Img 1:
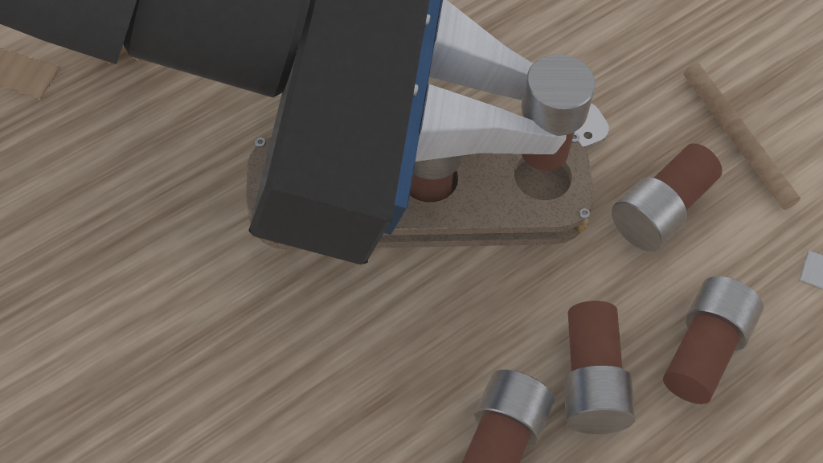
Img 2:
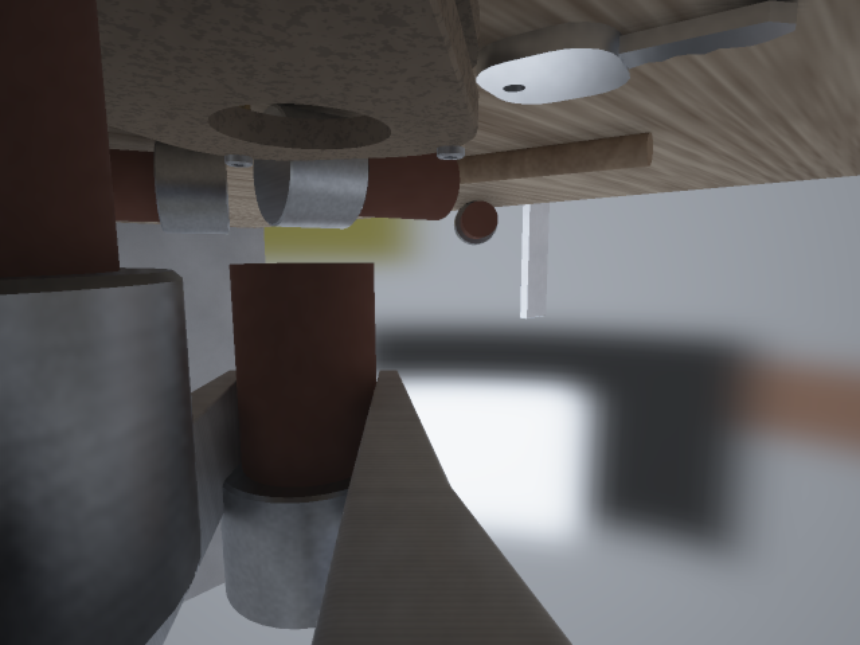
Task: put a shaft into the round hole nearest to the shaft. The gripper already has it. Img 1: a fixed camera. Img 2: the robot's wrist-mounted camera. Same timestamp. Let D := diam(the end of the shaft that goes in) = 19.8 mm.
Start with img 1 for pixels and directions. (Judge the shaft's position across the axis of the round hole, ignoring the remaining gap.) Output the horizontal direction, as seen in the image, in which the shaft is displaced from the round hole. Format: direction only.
left
